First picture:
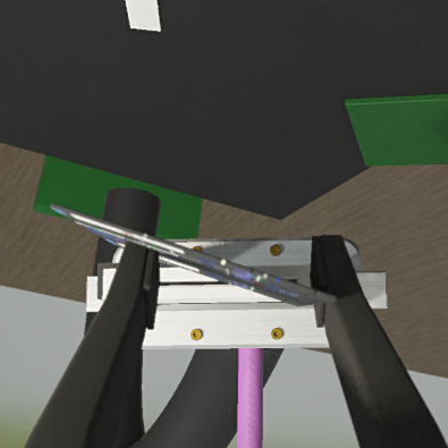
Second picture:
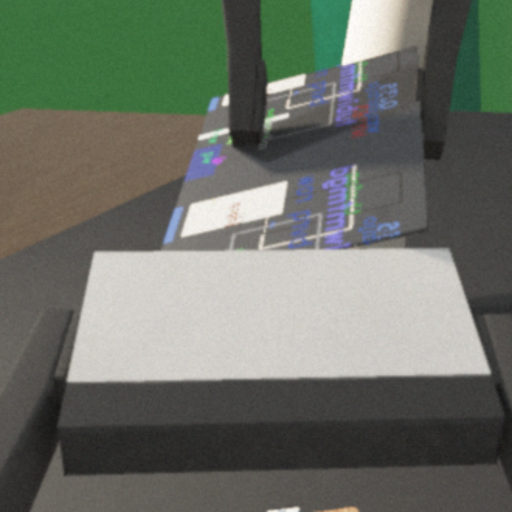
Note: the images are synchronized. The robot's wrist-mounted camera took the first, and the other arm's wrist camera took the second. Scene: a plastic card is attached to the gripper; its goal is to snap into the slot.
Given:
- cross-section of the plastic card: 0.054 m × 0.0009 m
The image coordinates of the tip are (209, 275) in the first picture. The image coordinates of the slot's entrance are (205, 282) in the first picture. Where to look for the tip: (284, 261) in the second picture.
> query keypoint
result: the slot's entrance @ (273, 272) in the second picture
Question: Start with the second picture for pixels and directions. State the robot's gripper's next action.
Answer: Tilt the plastic card's rear end 7° left, pivoting on its tip. Roll it 19° counterclockwise, as seen from its rear end. Shift the plastic card 2.0 mm left and 1.7 mm to the near side. Then slide it straight in.

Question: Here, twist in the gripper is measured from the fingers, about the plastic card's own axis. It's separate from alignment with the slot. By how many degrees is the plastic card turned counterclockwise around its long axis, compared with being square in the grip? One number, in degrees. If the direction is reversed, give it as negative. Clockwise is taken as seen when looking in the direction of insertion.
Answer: -19
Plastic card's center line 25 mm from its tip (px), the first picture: (206, 271)
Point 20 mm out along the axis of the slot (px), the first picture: (193, 278)
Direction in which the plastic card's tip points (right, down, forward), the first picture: [-0.03, 0.18, 0.98]
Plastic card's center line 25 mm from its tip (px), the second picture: (294, 194)
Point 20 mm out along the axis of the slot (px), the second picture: (270, 215)
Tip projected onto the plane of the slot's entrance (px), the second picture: (285, 279)
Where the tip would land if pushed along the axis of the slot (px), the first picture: (212, 277)

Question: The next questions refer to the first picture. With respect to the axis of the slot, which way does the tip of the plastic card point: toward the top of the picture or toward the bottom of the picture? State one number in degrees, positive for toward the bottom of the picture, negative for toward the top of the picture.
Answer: -1

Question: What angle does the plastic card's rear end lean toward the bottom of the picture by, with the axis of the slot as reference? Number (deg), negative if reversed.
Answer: 1
